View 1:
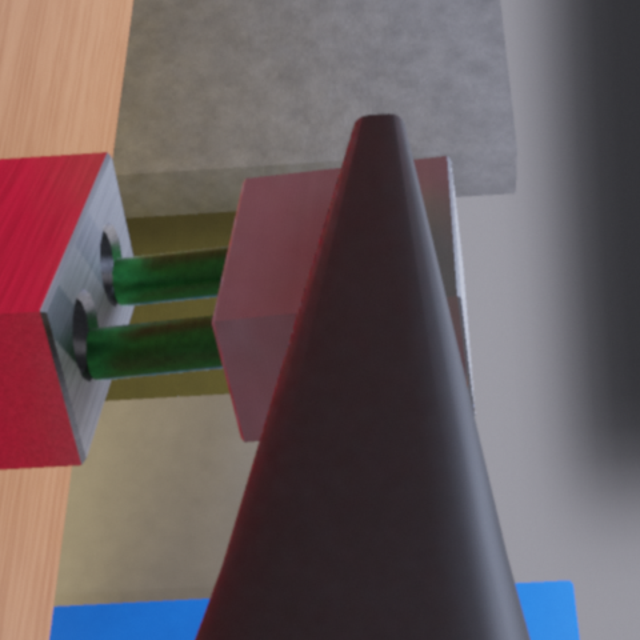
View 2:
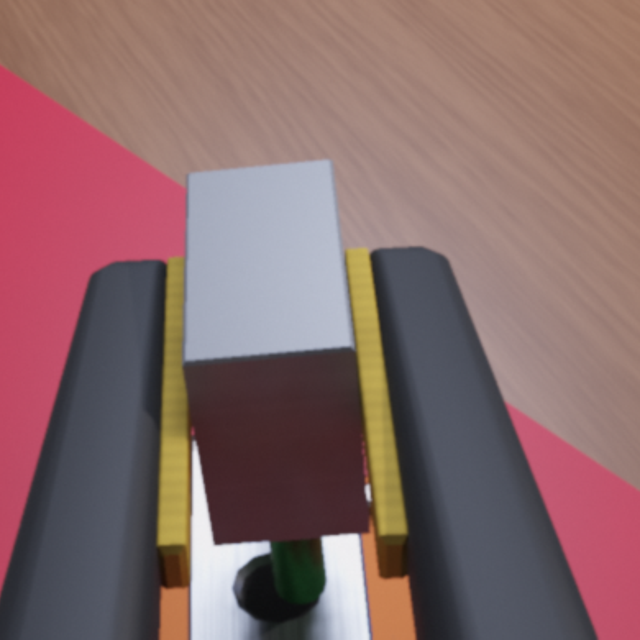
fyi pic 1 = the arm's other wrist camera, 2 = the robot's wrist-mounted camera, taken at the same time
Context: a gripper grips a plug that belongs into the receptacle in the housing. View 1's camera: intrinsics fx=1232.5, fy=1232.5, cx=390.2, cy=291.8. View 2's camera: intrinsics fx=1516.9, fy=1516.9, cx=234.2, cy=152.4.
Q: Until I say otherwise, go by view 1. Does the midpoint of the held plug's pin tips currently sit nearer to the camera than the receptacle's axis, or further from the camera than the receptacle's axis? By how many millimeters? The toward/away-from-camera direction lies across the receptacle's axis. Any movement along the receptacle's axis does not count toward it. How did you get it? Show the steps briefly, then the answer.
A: View 1: tip at [107, 317], receptacle at [99, 298]
View 2: tip at [297, 531], receptacle at [275, 535]
Let g be the gap along the axis, d the offset away from view 1's camera, and s the offset downward in view 1
s ≈ 1.8 mm
In view 1 it looks 0.6 mm out along the axis: 0.96 g + 0.27 d = 0.6
In view 2 it looks 2.2 mm across the axis (right is positive): 0.55 d + 0.84 s = 2.2
Solving: g = 0.3 mm, d = 1.3 mm
So: Further, 1.3 mm
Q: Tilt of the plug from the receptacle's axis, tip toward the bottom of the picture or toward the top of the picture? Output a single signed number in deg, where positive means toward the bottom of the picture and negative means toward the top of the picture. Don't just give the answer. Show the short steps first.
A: Tip at [107, 317]
30 mm back along its center line: [424, 283]
If it were straight, that would be at [425, 298]
The difference has a component of 14.4 px toward the top of the picture
At about 10.77 px/mm, that's 14.4 / 10.77 = 1.3 mm
Its rear end leans asin(1.3 / 30) = 2° that way, so its tip points toward the bottom of the picture
So: 2
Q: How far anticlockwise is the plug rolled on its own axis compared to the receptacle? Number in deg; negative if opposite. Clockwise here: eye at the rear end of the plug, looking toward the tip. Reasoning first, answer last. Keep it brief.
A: Across its tip, its midline runs from [101, 297] to [113, 336]
Matched to the receptacle, that would run from [101, 297] to [113, 336]
So it's rolled about 0°
So: 0
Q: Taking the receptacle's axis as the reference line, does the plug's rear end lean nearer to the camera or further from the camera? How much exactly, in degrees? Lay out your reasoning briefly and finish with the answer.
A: If it were straight, the plug would be seen about 75° from end-on
It's seen about 73° from end-on
Its rear end leans 75 - 73 = 2° nearer to the camera, so its tip points further from the camera
So: Nearer, 2 degrees
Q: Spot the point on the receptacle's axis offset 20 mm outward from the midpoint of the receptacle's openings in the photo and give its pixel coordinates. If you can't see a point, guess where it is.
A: [313, 285]
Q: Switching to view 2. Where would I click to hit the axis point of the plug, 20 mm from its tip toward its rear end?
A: [278, 374]
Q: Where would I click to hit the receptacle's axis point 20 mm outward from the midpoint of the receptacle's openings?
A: [266, 377]
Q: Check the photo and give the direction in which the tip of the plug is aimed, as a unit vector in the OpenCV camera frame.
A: [0.11, 0.82, 0.56]
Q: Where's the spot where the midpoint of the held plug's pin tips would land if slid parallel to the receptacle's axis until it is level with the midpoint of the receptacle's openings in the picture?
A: [298, 534]
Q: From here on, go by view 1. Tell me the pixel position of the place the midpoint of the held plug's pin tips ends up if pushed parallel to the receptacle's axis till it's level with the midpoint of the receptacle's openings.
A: [104, 317]
